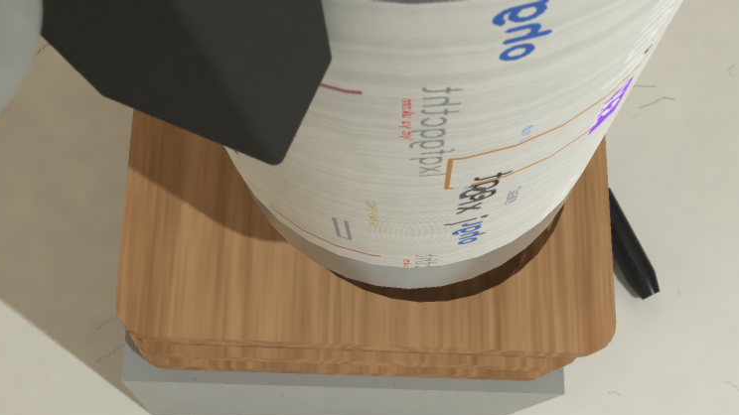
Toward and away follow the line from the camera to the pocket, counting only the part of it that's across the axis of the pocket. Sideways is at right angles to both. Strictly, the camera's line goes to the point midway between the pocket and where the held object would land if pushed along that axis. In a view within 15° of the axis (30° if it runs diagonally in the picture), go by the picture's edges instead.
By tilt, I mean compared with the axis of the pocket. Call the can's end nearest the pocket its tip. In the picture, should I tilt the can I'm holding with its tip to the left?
Yes

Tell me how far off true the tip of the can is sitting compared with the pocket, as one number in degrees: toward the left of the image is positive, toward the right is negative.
-8°

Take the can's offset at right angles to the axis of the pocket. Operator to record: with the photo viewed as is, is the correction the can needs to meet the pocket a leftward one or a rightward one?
Rightward

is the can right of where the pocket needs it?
no

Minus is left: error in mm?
-4 mm

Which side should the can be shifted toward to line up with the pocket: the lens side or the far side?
the far side

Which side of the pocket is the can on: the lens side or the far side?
the lens side

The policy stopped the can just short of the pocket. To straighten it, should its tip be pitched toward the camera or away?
Its tip should be pitched toward the camera.
